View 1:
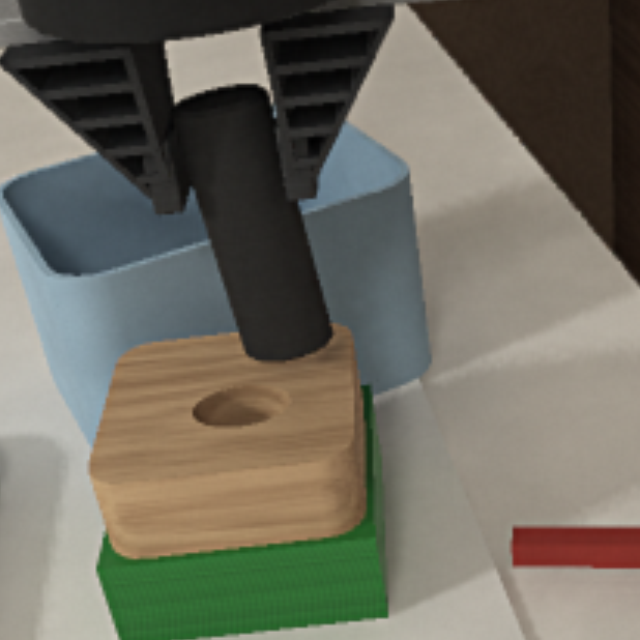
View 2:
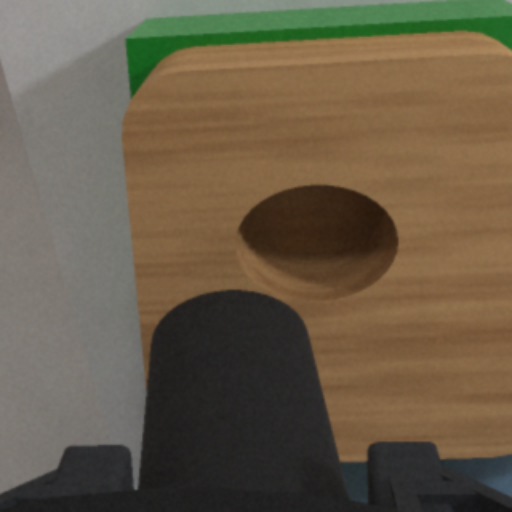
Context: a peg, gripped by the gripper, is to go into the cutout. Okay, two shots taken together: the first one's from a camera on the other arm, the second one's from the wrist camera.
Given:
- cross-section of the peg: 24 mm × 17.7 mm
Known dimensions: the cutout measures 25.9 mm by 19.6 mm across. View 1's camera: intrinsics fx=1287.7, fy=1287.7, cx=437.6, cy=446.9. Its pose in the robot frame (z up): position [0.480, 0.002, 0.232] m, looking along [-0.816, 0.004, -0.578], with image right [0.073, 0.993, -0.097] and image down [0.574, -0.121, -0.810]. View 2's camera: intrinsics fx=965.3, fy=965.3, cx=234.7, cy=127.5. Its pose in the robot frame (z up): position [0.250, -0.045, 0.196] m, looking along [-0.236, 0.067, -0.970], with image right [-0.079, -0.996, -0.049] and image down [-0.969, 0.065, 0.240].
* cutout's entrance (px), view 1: [241, 405]
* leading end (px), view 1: [290, 346]
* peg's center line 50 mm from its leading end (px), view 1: [238, 170]
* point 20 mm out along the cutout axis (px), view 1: [227, 340]
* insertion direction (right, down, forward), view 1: [0.10, 0.81, 0.58]
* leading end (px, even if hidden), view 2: [229, 340]
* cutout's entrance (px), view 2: [316, 243]
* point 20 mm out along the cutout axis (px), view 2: [320, 295]
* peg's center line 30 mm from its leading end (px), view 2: [238, 454]
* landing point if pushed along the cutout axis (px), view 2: [232, 313]
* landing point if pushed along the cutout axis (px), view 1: [296, 376]

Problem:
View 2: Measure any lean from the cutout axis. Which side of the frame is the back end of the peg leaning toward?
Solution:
Right

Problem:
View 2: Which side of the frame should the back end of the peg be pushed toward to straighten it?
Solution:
Left

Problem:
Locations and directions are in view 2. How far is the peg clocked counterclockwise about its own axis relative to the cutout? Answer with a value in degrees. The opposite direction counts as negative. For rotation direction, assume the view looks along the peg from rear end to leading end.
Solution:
-1

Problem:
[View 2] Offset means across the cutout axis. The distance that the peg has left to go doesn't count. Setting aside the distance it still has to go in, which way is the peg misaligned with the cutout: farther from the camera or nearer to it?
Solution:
Farther

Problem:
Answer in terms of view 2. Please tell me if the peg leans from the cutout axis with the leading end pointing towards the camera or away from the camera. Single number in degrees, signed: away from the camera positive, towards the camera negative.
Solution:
-1

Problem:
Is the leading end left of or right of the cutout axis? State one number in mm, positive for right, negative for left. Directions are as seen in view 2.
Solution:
-13.1

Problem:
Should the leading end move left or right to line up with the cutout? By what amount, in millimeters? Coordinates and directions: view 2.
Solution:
right, 13.1 mm

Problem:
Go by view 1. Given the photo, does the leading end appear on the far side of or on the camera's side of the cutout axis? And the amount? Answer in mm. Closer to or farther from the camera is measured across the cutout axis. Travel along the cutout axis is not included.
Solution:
far side, 9.0 mm

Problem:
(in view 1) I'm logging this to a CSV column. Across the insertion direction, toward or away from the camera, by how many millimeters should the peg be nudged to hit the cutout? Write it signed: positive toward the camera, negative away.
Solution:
9.0
